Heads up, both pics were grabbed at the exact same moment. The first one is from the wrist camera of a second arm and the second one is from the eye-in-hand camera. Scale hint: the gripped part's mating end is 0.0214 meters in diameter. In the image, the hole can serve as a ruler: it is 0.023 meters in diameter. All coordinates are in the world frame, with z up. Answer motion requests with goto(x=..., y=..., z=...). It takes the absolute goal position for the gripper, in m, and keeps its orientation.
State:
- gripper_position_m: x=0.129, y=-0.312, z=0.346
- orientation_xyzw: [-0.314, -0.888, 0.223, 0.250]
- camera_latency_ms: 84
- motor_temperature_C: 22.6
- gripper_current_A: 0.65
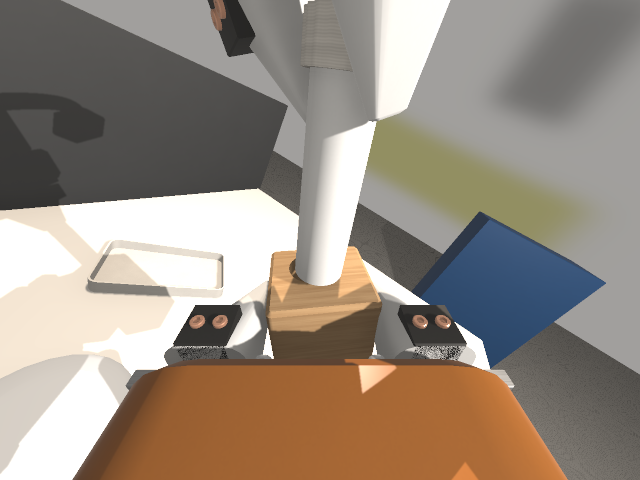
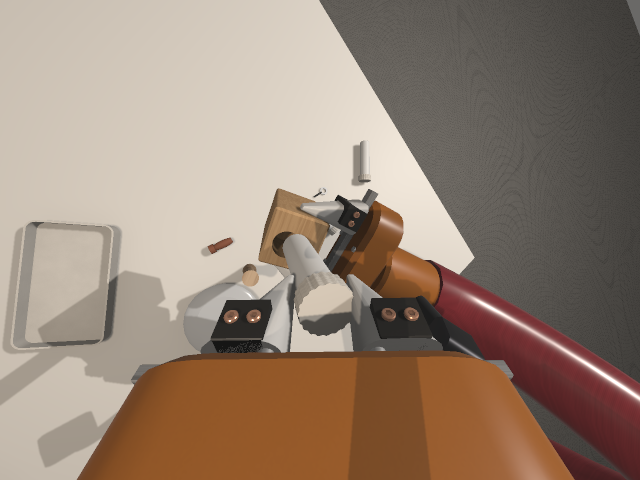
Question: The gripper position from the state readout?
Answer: x=0.129, y=-0.312, z=0.346
